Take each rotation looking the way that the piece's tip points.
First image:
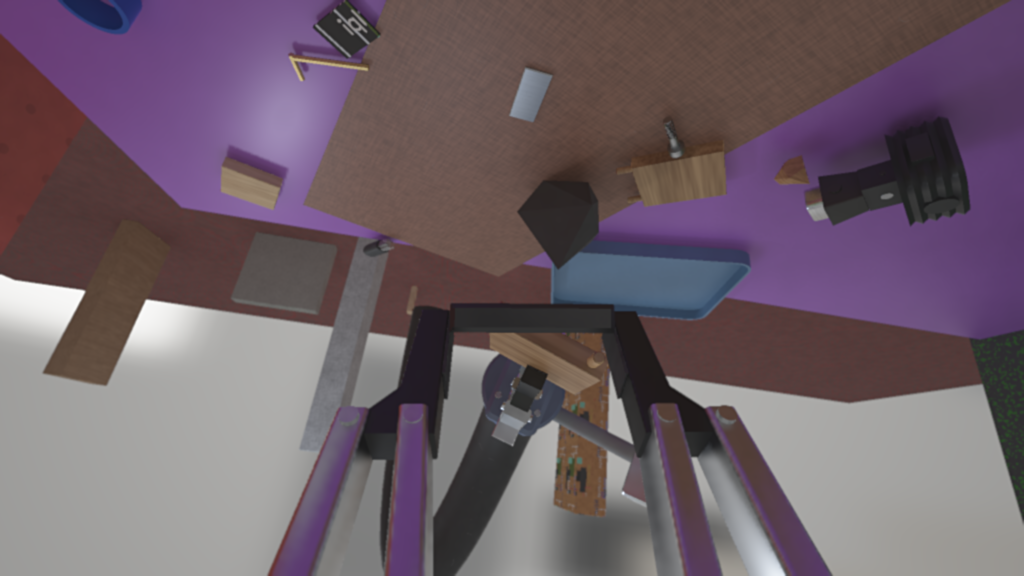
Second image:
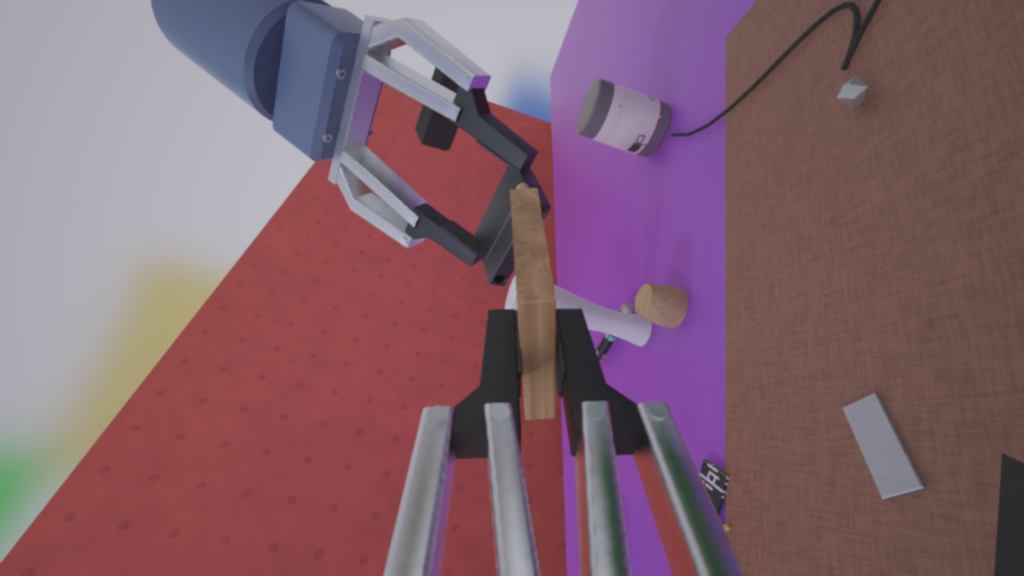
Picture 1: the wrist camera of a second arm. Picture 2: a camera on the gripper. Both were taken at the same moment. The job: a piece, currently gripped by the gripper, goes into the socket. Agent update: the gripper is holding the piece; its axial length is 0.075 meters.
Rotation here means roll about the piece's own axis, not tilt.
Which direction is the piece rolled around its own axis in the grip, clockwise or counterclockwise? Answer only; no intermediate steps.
counterclockwise
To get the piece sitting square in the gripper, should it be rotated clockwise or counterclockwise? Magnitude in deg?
4° clockwise
